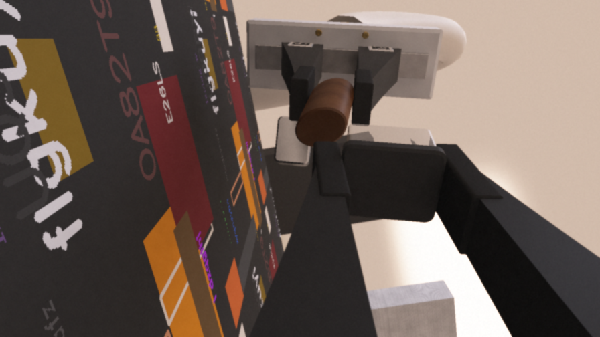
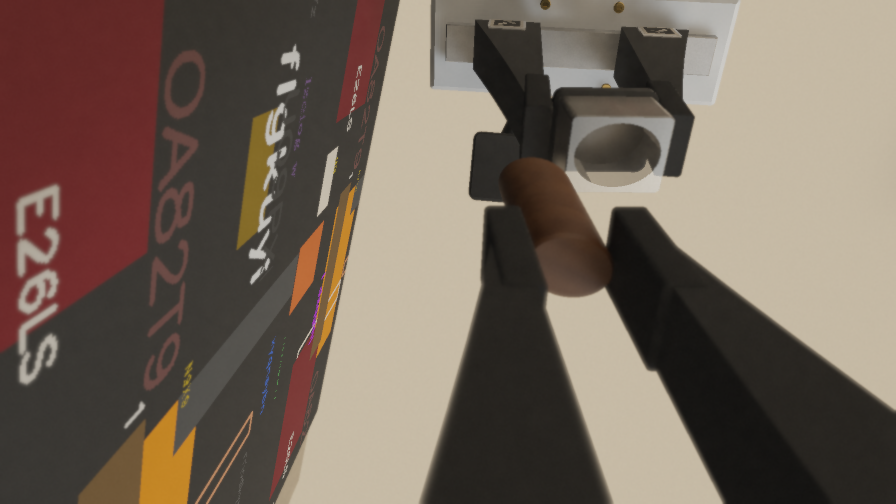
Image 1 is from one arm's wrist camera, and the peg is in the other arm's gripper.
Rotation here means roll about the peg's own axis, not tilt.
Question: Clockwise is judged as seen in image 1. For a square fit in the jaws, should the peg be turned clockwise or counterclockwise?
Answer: Clockwise
